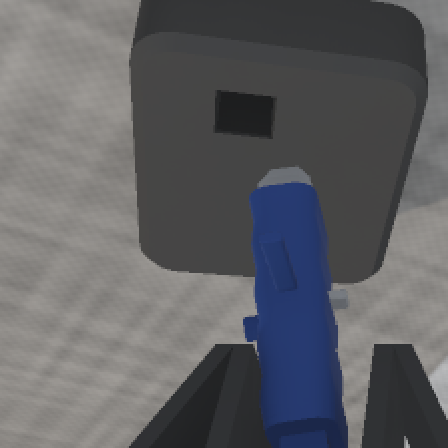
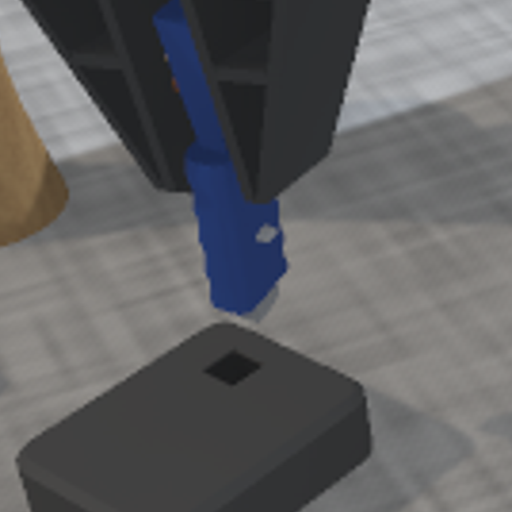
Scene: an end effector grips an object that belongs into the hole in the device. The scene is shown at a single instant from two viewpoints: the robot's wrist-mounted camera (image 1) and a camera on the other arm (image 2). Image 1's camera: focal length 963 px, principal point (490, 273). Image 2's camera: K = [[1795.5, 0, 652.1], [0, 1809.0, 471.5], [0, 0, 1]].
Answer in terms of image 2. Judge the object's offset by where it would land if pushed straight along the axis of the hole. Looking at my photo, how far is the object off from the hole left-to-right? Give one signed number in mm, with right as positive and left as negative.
+4.7 mm
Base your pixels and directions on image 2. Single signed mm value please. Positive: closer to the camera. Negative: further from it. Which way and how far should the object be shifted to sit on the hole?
-2.7
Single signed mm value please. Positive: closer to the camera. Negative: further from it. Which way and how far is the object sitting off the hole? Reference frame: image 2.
2.7
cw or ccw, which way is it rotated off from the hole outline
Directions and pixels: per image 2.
ccw
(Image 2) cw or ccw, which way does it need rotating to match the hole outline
cw
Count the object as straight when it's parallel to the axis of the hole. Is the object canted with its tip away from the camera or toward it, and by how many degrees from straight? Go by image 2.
Tip away from the camera, 7°
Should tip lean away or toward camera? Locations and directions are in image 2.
toward
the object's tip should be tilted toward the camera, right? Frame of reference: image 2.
yes
